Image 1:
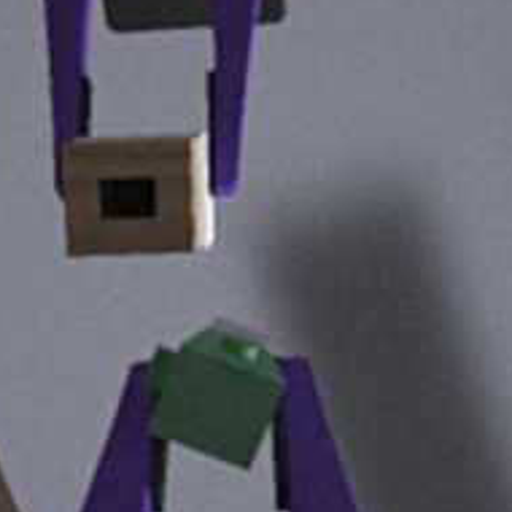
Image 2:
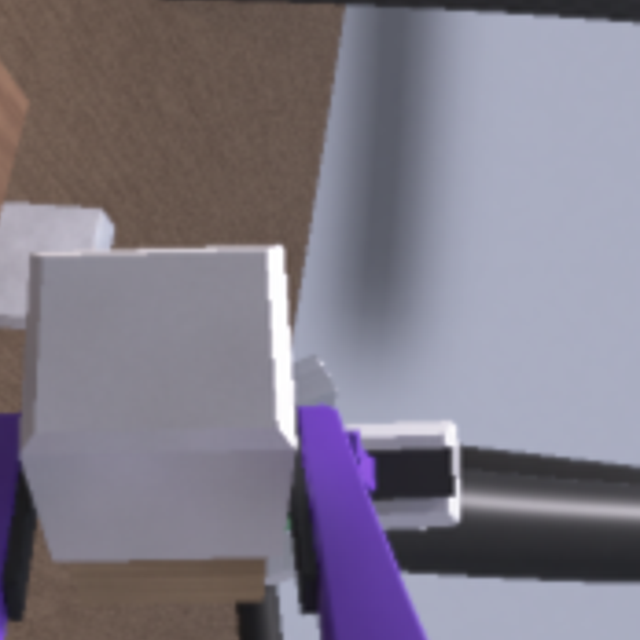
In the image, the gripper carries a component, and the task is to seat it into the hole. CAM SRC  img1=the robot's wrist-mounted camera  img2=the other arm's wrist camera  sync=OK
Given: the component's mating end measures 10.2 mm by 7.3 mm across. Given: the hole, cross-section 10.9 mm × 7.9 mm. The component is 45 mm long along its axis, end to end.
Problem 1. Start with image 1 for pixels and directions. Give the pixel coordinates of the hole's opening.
[127, 198]

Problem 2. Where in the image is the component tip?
[235, 342]

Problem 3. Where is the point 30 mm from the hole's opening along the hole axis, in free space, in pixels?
[103, 207]

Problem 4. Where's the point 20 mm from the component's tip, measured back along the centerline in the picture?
[227, 367]

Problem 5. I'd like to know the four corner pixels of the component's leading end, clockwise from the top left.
[217, 315], [266, 335], [252, 369], [203, 350]

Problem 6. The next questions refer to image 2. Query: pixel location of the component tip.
[297, 382]

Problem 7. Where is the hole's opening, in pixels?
[171, 530]

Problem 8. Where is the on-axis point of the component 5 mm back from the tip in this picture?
[294, 397]

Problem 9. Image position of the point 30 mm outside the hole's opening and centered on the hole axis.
[177, 600]

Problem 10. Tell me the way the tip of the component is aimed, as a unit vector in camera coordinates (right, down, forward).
[0.02, -0.53, -0.85]

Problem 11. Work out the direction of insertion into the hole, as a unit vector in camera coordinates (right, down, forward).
[-0.02, -0.53, -0.85]

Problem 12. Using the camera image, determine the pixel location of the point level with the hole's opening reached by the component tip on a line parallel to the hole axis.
[300, 360]

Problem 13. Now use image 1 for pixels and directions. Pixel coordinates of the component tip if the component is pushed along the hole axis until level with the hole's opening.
[235, 335]

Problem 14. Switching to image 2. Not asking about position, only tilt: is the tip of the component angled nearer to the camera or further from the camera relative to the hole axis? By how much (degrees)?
0 degrees

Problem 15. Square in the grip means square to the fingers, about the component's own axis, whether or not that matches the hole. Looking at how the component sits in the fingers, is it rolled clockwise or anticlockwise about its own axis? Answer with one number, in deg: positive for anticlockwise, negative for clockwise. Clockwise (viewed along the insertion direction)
-23

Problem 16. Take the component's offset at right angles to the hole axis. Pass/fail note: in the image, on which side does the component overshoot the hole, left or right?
Right

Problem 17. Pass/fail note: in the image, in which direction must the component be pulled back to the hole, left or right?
Left

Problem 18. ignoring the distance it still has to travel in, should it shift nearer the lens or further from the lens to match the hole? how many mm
nearer the lens, 28.2 mm

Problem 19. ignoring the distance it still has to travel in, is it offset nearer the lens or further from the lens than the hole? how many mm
further from the lens, 28.2 mm

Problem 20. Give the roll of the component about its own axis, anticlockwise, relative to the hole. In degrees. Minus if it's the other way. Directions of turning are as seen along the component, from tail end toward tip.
-23

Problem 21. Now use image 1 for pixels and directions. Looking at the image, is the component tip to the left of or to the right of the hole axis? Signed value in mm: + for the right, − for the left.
20.4

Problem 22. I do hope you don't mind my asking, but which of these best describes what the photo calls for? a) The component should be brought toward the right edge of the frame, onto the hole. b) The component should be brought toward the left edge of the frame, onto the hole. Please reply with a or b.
b
